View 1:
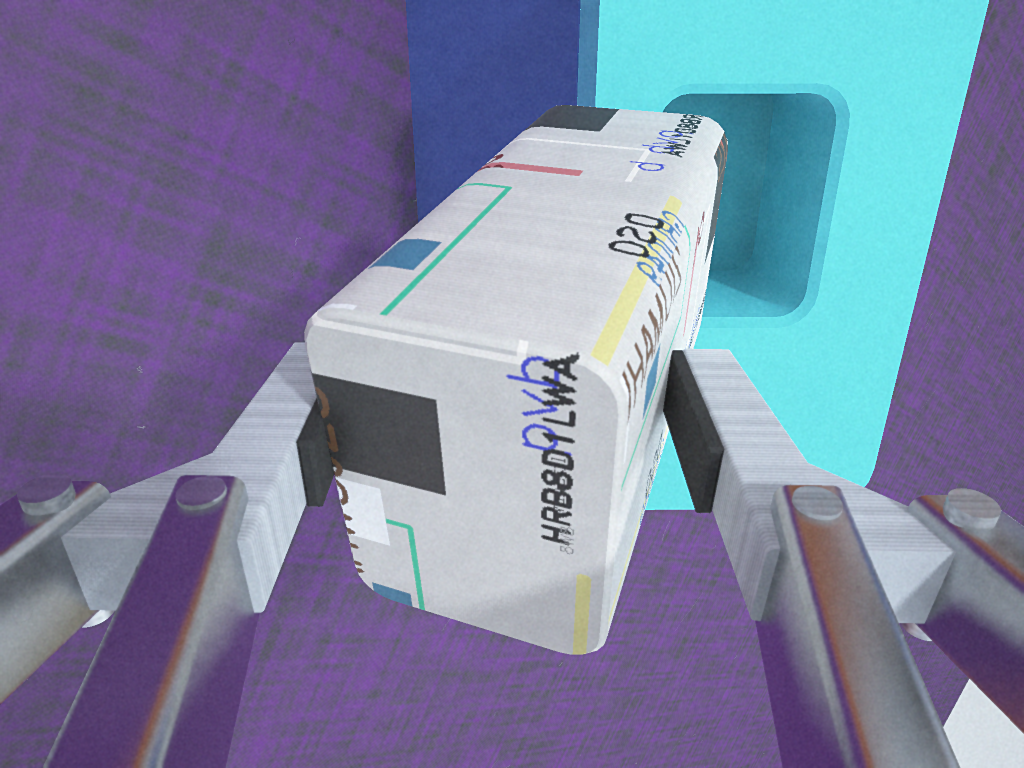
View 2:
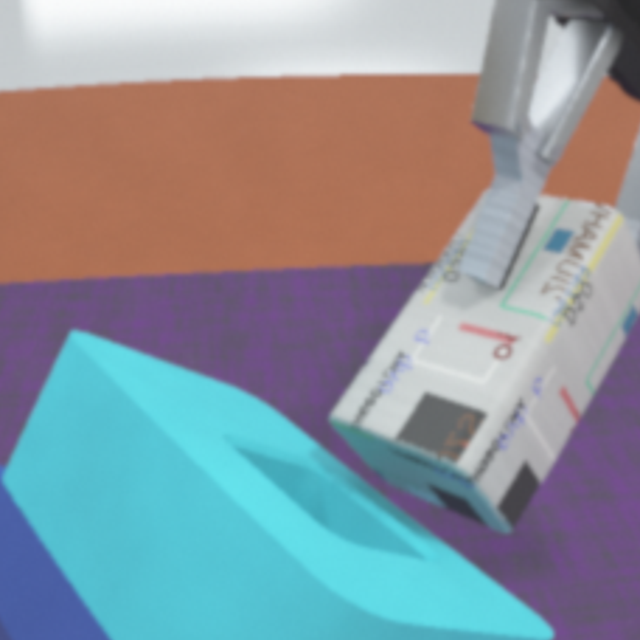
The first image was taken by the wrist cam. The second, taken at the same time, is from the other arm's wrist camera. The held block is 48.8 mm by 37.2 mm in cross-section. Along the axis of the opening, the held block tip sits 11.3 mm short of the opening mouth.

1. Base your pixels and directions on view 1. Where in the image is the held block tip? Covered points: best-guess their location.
[622, 230]

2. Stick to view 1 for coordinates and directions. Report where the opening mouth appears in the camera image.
[738, 214]

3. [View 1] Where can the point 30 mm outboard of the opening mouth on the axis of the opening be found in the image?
[785, 248]

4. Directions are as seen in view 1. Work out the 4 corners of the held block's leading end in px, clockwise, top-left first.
[541, 106], [728, 121], [694, 341], [540, 315]

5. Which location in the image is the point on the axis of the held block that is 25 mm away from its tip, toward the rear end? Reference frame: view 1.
[590, 285]

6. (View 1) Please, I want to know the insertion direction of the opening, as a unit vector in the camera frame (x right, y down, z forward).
[0.00, -0.42, 0.91]

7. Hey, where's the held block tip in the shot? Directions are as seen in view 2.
[418, 476]

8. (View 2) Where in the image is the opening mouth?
[330, 497]

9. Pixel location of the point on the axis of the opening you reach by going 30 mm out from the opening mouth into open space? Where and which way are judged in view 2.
[390, 388]

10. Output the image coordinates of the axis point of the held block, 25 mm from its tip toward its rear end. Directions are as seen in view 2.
[467, 399]

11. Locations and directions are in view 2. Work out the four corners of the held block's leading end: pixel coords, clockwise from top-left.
[323, 415], [460, 468], [514, 537], [384, 483]

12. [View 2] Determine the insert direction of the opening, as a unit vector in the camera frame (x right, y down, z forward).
[-0.47, 0.88, 0.08]

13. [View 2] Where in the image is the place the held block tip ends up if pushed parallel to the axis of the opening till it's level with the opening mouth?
[397, 513]

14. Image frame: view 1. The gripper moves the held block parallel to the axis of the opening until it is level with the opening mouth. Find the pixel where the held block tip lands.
[615, 218]

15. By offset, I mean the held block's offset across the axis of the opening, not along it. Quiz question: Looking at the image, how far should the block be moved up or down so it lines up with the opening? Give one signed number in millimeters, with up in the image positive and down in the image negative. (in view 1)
+1.0 mm

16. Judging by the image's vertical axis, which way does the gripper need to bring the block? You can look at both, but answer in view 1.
Up

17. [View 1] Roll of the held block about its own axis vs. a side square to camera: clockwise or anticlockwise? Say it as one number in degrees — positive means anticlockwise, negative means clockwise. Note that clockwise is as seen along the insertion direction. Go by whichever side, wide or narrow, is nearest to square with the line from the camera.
24

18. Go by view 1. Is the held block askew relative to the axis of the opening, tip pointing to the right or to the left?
Right

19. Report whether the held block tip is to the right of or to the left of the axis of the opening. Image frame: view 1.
Left

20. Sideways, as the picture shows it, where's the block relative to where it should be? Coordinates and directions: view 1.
Too far left

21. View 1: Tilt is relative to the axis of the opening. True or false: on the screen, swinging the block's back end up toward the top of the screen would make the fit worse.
False

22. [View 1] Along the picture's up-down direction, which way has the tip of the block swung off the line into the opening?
Upward

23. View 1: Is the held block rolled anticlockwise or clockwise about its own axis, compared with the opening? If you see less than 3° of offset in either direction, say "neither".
neither
